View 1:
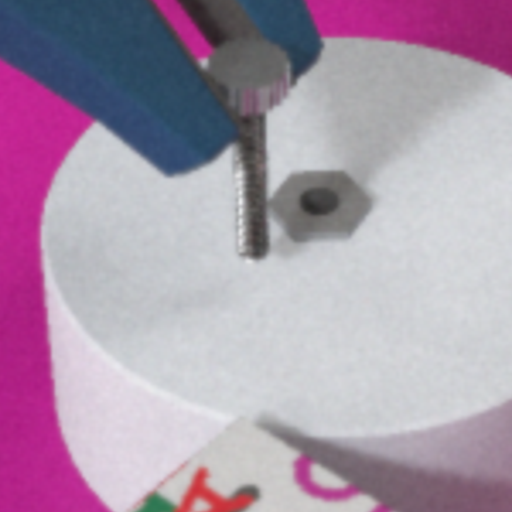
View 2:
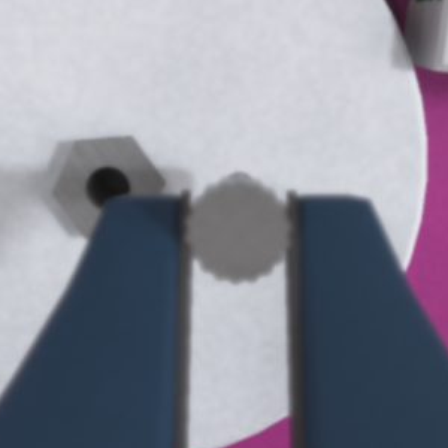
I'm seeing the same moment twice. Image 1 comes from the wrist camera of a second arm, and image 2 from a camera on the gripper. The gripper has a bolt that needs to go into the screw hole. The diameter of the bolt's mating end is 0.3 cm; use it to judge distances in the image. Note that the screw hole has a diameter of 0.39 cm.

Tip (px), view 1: (253, 251)
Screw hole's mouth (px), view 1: (319, 201)
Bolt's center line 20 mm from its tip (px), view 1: (248, 83)
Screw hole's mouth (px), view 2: (108, 188)
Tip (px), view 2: (238, 189)
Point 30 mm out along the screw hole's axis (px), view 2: (61, 251)
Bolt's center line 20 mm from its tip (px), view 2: (238, 227)
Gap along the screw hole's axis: 2.6 mm
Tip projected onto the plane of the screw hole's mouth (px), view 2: (238, 185)
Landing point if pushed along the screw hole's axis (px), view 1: (253, 272)
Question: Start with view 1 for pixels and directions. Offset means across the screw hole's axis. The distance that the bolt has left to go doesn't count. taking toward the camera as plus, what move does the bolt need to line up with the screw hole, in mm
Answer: -9.5 mm
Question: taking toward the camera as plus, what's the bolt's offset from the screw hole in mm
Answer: +9.5 mm
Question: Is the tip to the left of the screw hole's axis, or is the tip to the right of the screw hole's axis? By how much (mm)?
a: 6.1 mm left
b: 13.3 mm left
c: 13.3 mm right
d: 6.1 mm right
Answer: a
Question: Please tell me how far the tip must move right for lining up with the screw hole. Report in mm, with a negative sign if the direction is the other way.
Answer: 6.1
